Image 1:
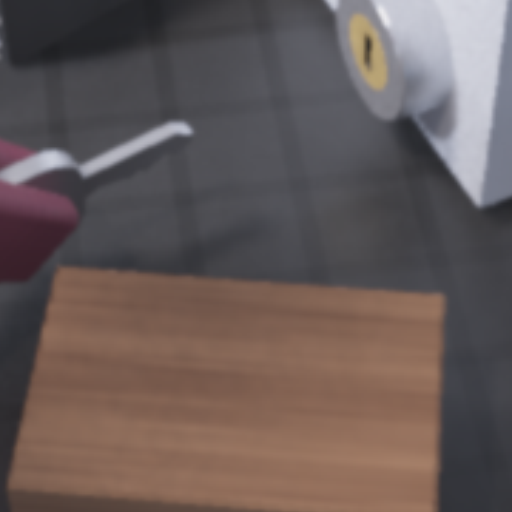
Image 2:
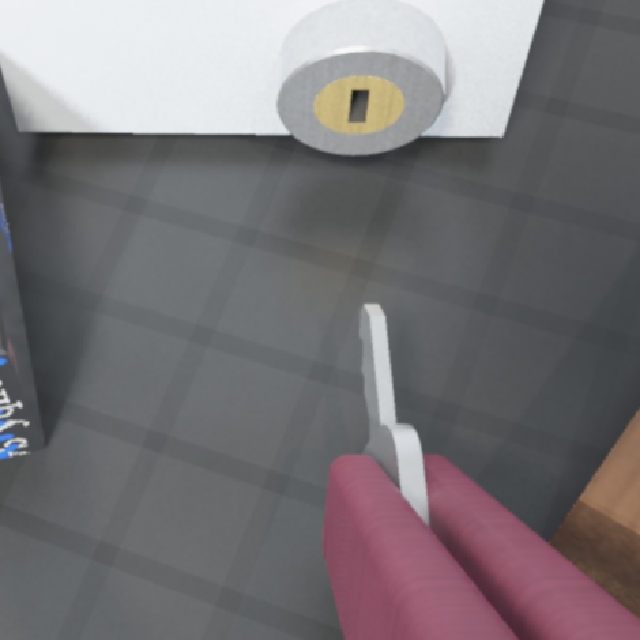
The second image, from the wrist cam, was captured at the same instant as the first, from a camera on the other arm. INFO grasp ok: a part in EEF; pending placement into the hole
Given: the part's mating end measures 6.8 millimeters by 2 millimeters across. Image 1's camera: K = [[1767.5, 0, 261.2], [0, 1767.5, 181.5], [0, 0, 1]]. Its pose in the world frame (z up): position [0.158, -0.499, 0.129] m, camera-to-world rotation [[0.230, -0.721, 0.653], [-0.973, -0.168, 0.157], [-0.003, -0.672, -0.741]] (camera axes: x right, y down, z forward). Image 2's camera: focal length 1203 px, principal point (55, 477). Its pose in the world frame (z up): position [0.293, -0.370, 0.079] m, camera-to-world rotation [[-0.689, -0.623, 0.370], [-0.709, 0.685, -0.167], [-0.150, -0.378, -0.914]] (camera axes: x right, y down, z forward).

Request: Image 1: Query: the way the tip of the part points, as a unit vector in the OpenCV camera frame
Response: [0.85, -0.43, 0.32]
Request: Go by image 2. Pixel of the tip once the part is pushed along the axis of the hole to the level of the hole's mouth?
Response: (377, 113)
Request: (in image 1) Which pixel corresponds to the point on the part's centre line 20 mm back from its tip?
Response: (75, 187)
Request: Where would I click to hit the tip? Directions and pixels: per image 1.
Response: (189, 132)
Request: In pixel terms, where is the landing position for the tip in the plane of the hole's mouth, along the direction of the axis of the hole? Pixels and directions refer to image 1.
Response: (375, 70)
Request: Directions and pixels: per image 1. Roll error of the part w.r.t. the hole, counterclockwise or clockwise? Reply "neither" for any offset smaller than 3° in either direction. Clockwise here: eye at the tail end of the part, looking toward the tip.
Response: clockwise
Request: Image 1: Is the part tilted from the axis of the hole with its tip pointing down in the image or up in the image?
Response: up
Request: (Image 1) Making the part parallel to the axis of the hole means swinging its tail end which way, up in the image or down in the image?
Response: up
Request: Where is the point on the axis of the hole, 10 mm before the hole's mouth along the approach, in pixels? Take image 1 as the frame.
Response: (312, 70)
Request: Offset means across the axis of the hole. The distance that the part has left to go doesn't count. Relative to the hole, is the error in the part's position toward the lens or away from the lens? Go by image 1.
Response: Toward the lens
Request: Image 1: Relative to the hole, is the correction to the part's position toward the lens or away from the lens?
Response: Away from the lens
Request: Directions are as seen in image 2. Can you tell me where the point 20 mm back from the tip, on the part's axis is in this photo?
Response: (382, 444)
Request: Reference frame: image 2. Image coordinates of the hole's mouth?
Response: (358, 106)
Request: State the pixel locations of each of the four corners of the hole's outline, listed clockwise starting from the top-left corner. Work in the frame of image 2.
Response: (351, 88), (370, 88), (365, 122), (347, 122)
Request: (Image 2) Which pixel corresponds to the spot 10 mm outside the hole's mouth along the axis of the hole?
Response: (356, 163)
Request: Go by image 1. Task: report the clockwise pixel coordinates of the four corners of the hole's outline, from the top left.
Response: (365, 30), (372, 40), (370, 73), (363, 63)
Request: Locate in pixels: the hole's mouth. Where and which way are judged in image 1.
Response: (368, 52)
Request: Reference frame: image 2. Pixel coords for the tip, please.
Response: (369, 307)
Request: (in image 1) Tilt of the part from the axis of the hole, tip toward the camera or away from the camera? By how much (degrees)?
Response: away, 3°
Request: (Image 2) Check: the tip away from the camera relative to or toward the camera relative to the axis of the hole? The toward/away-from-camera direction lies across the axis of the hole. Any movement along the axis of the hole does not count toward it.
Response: away
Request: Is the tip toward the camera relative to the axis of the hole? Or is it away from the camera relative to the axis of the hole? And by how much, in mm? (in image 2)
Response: away, 2 mm
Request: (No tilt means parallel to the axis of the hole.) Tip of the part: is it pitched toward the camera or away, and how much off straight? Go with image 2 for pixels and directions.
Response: Toward, 3°
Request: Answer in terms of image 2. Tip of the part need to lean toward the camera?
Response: No
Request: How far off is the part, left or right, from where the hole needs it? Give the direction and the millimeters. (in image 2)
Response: 3 mm right
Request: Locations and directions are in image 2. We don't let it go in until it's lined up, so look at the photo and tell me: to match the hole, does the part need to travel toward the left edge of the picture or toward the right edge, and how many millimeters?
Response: Toward the left edge, 3 mm
